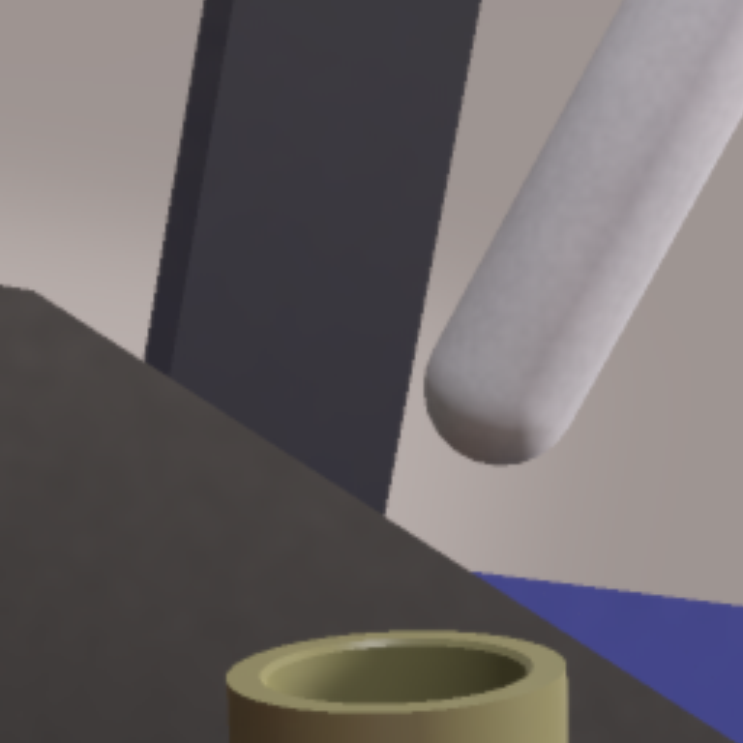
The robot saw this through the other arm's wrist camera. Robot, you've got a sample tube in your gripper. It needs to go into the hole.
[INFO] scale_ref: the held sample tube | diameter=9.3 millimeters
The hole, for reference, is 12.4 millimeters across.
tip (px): x=464, y=454
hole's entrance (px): x=397, y=669
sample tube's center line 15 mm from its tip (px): x=586, y=233
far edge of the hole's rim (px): x=398, y=639
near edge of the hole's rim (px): x=395, y=701
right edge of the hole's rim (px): x=526, y=664
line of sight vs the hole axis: 76°
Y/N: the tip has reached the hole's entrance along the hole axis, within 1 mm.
no
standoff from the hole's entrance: 6 mm
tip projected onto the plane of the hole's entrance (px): x=467, y=552
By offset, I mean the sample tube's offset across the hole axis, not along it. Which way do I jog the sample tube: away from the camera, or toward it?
toward
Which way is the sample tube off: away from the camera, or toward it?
away
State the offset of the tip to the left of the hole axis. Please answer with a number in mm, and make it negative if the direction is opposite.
-4
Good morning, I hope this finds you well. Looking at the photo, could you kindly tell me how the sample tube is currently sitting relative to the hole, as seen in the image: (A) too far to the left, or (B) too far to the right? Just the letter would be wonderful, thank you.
B
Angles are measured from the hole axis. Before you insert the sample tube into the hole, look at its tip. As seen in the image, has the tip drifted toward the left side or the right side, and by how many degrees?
The left side, 30 degrees
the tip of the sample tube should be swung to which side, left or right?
right
